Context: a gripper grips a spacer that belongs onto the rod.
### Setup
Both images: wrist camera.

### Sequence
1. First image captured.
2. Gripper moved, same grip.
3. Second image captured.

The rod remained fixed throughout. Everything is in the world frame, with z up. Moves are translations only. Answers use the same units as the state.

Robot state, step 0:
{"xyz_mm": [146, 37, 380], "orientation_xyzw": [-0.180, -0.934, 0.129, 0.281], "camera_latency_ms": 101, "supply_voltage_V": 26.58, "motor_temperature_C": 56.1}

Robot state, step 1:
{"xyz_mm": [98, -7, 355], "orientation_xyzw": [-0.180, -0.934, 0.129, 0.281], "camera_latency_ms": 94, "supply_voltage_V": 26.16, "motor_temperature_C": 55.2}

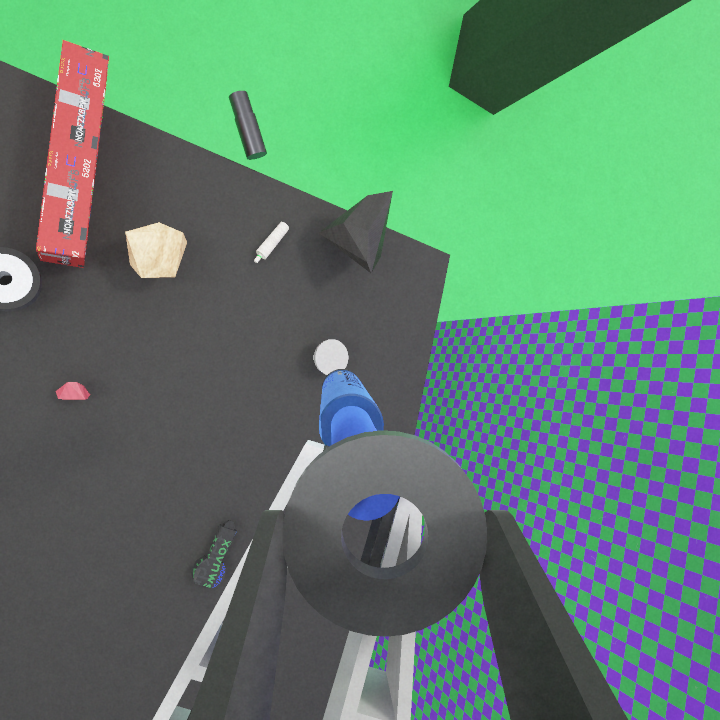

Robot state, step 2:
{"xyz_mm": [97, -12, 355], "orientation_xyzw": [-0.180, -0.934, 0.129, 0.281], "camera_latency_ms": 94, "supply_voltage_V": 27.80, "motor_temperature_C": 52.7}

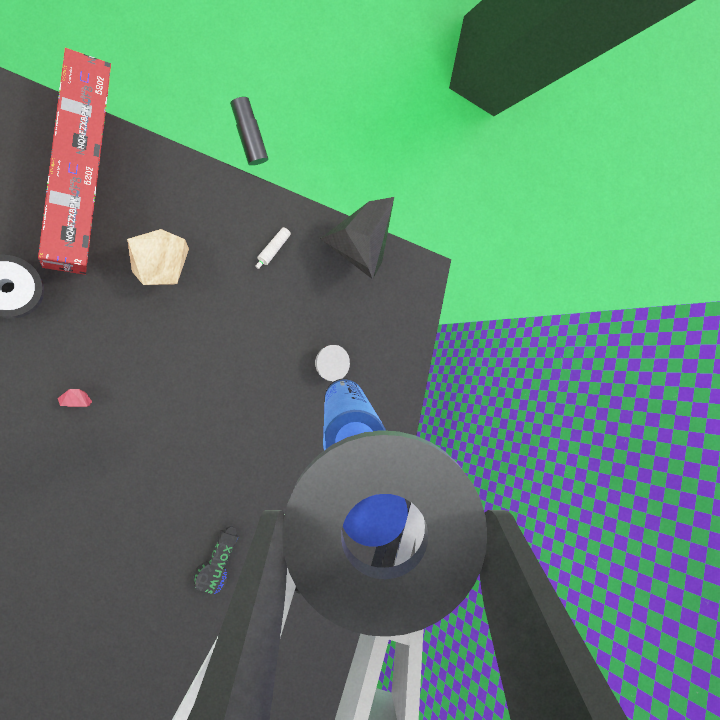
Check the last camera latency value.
94 ms

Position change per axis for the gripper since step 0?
[-49, -49, -25]
